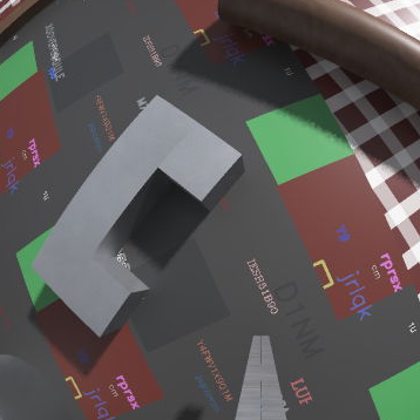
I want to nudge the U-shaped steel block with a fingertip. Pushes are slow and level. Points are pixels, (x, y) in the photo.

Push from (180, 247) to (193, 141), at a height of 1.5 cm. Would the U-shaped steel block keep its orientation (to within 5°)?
No
